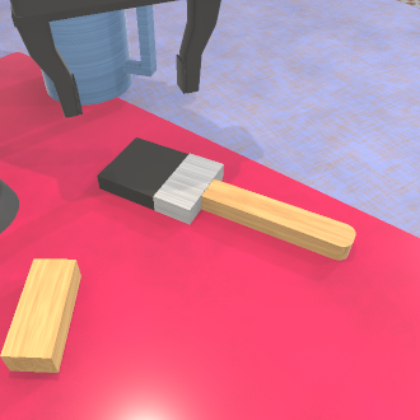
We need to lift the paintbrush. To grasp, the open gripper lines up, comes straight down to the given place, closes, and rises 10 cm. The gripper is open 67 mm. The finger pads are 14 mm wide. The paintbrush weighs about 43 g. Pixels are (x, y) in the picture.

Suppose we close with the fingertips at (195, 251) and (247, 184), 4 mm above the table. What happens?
It's held firmly, and lifts cleanly.
